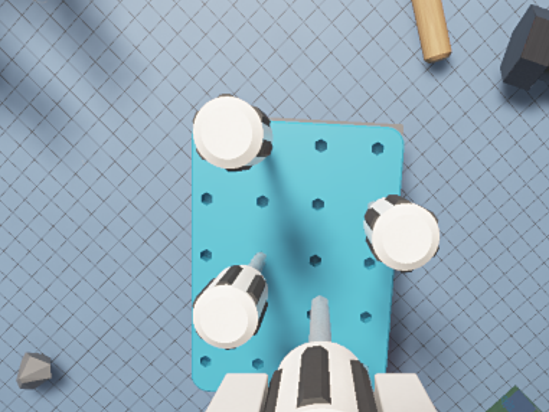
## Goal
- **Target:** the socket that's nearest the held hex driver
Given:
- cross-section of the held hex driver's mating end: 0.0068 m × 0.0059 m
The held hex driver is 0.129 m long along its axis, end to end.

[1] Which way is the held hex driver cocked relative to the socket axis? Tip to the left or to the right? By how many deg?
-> 0°
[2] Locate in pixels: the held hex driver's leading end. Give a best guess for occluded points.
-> (320,303)
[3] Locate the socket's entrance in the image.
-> (315,260)
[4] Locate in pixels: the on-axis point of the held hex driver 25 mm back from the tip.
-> (320,319)
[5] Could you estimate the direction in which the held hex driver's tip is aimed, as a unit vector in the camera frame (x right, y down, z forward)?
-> [0.00, -0.20, 0.98]
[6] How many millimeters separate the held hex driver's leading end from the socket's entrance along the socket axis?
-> Can't tell exactly when looking along the axis: about 78 to 110 mm. A look from the side would help.
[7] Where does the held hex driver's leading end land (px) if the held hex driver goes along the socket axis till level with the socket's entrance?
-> (320,262)
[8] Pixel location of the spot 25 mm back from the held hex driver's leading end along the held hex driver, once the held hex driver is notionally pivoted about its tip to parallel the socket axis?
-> (319,321)
